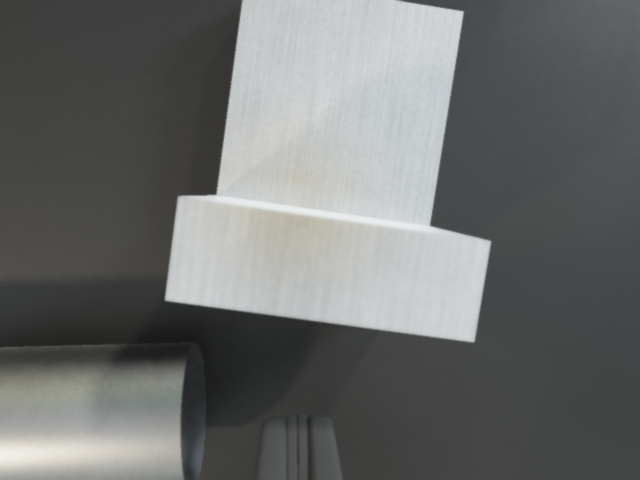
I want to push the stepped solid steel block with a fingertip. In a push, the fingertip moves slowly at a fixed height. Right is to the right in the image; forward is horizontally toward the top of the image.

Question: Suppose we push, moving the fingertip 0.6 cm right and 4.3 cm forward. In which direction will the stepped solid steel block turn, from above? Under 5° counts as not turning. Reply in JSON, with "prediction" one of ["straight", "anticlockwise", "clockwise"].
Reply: {"prediction": "straight"}

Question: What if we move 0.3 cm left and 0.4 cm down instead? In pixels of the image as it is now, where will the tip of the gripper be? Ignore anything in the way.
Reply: [284, 418]

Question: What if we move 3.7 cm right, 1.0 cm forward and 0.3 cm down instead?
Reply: [458, 374]

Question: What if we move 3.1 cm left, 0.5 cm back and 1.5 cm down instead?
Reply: [170, 424]

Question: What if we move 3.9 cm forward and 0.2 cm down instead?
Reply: [296, 251]

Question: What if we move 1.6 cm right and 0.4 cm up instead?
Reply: [373, 433]
